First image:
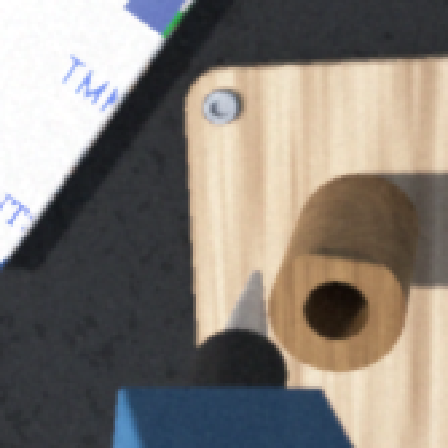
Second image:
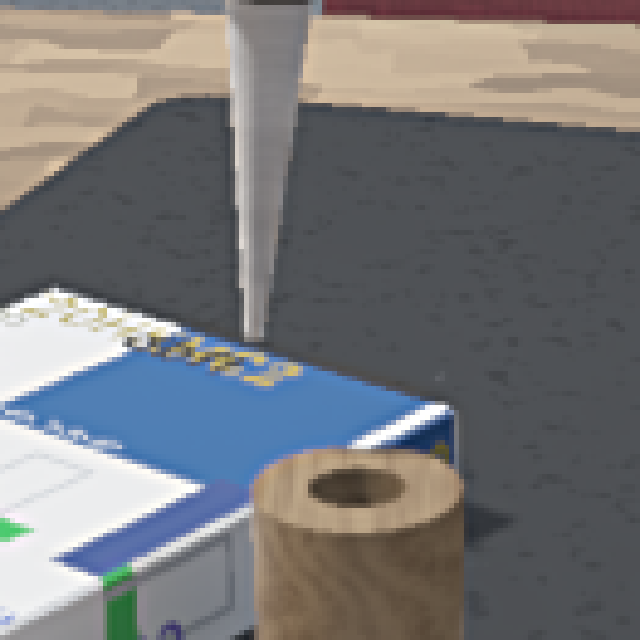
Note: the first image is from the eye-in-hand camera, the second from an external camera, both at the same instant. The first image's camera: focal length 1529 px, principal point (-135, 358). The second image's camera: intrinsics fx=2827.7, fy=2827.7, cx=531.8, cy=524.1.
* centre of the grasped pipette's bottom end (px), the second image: (254, 336)
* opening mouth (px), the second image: (357, 487)
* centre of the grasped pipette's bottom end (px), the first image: (256, 274)
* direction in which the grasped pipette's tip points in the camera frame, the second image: [-0.08, 0.90, 0.42]
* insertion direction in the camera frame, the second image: [-0.01, 0.91, 0.42]
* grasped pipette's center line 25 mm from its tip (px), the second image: (267, 45)
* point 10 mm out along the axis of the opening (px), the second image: (354, 374)
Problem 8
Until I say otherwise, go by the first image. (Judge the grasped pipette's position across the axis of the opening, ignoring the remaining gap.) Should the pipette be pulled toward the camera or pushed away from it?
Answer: pushed
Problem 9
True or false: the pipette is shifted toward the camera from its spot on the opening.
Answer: True
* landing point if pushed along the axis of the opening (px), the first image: (267, 248)
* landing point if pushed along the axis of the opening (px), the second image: (258, 447)
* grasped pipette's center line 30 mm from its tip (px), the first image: (238, 371)
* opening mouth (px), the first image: (336, 310)
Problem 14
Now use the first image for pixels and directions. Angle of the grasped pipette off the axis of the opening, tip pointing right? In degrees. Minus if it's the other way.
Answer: -4
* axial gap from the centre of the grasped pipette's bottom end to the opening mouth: 10 mm
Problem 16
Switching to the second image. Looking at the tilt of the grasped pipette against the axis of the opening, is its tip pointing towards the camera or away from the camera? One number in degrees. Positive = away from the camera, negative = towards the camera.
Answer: 1
